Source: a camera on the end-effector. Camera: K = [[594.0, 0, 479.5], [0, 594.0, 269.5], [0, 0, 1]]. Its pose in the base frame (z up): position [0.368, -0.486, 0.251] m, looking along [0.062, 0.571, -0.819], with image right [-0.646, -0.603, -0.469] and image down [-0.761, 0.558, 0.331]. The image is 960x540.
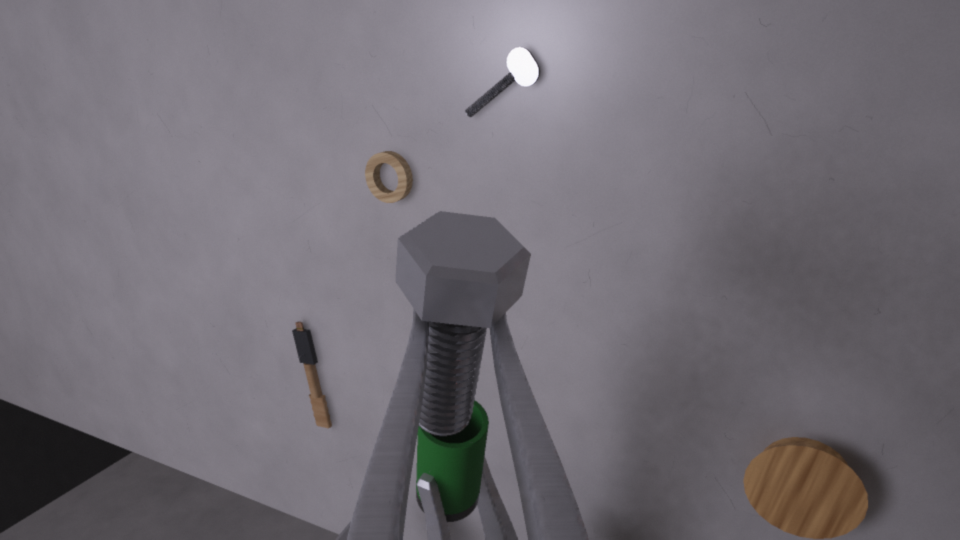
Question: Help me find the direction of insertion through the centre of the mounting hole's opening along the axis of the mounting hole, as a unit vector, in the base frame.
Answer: [-0.53, 0.83, -0.16]
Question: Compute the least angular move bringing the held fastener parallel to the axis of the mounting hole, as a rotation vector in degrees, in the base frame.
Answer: [-1, 0, 2]
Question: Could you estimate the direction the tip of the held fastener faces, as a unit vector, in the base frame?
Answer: [-0.50, 0.86, -0.14]
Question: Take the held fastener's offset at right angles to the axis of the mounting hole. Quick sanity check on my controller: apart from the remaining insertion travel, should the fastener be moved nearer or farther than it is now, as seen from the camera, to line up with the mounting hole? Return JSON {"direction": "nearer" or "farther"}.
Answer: {"direction": "farther"}
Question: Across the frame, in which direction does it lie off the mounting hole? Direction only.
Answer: left
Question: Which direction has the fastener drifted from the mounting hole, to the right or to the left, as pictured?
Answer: It has drifted to the left.
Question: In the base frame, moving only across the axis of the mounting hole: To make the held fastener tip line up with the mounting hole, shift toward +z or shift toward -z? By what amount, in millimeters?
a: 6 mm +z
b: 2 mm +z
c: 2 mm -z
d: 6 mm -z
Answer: d
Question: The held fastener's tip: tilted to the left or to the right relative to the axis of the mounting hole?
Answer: left
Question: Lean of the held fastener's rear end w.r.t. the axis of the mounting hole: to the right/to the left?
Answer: right
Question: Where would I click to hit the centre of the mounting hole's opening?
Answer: (453, 419)
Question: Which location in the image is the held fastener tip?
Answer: (441, 413)
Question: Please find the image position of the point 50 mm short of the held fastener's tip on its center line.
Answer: (458, 294)
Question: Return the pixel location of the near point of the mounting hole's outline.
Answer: (452, 443)
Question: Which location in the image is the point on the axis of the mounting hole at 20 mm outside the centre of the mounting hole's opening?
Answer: (456, 378)
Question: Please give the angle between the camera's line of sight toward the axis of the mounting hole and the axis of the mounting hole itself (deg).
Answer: 41°
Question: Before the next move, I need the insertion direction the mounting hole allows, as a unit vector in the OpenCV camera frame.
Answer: [-0.08, 0.81, 0.58]
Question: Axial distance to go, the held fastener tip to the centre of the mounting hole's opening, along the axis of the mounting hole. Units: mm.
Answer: 8 mm
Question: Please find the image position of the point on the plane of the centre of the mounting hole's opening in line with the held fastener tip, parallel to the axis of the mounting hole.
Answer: (440, 429)
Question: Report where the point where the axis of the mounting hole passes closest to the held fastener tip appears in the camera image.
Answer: (454, 403)
